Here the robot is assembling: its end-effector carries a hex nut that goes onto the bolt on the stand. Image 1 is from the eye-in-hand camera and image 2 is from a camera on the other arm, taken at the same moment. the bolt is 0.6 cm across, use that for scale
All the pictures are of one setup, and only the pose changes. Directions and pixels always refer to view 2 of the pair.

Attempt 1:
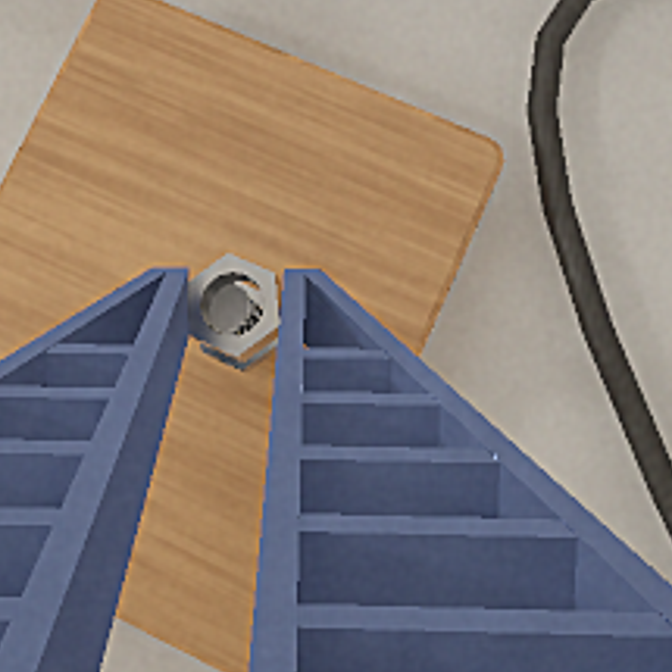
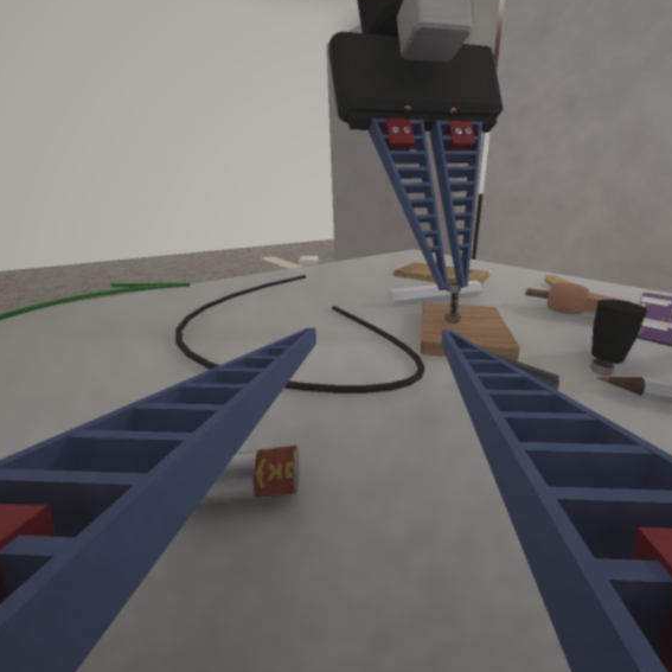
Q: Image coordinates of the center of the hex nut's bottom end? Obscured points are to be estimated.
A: (452, 290)
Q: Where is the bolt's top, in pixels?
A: (455, 292)

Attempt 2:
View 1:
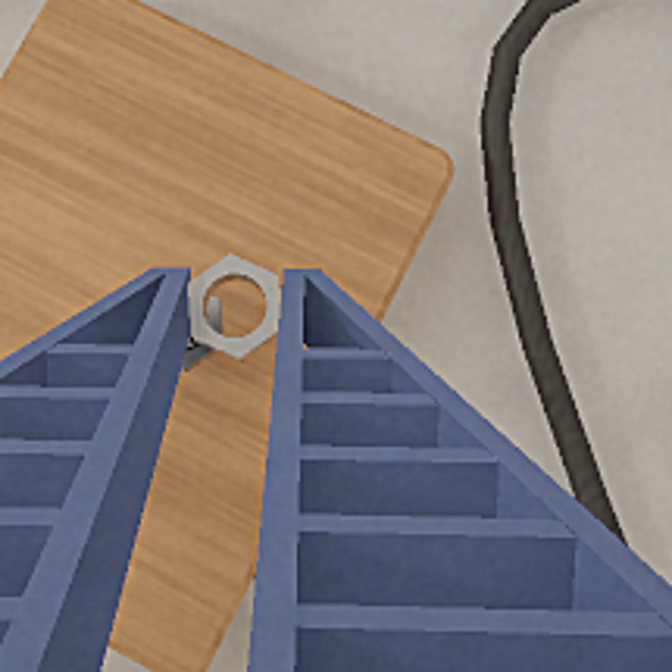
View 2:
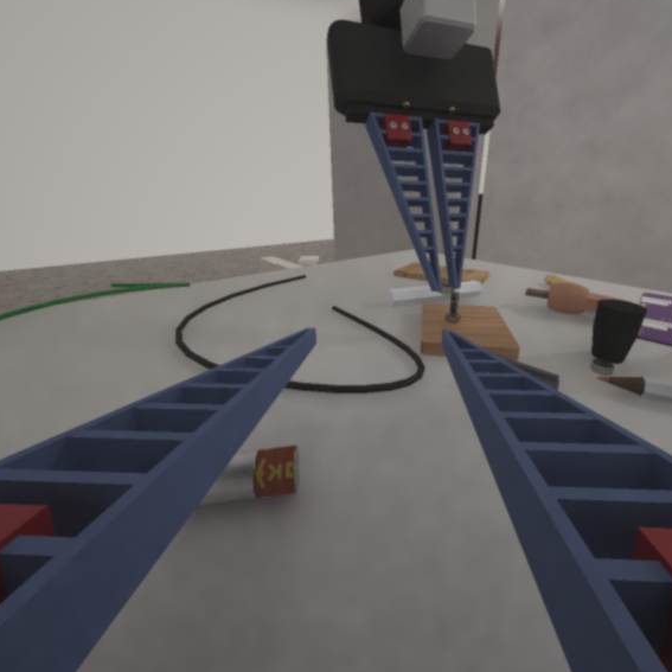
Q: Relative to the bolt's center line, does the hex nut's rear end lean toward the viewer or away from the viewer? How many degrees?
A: 0°
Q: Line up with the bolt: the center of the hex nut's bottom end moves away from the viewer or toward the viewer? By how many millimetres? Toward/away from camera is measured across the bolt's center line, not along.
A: 4 mm away
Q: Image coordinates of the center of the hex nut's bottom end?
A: (445, 292)
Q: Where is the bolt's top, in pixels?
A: (455, 292)

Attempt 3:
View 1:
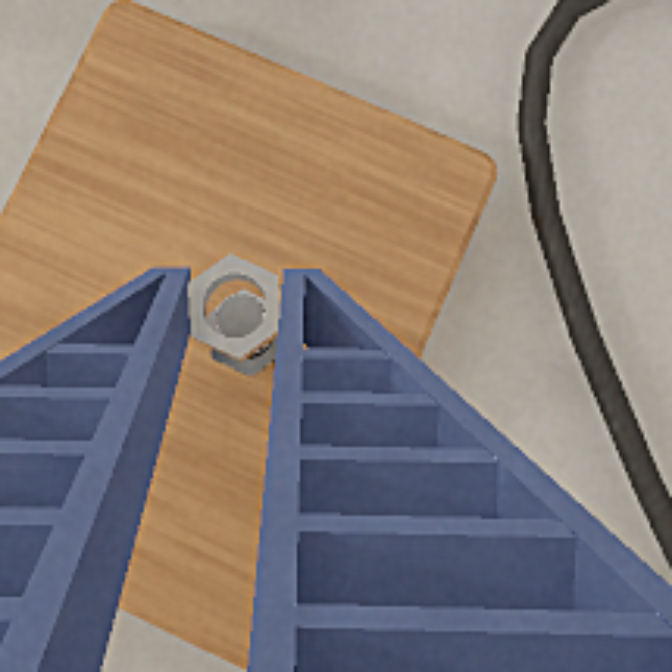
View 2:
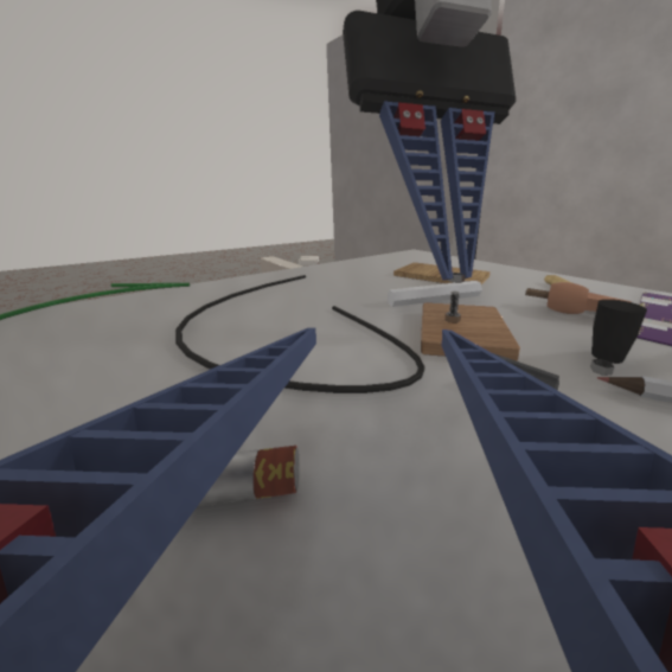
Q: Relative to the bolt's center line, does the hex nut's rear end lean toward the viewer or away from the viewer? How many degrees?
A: 0°
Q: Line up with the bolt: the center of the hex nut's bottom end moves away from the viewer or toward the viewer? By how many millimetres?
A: 0 mm
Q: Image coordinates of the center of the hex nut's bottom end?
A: (456, 281)
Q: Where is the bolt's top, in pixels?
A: (455, 292)

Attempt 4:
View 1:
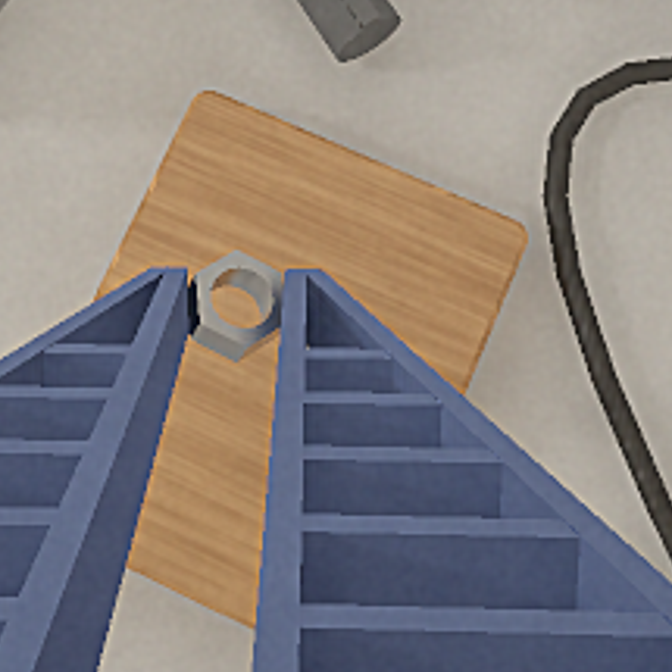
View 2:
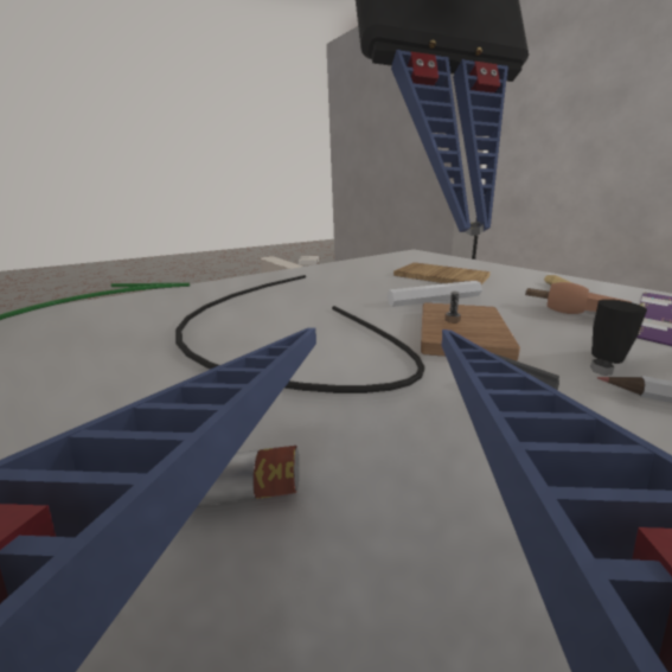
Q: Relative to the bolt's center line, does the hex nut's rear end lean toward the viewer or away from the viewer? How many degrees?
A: 20° toward
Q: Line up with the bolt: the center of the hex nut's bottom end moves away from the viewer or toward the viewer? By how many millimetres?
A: 5 mm toward
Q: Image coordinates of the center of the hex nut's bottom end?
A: (474, 232)
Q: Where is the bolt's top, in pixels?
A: (455, 292)
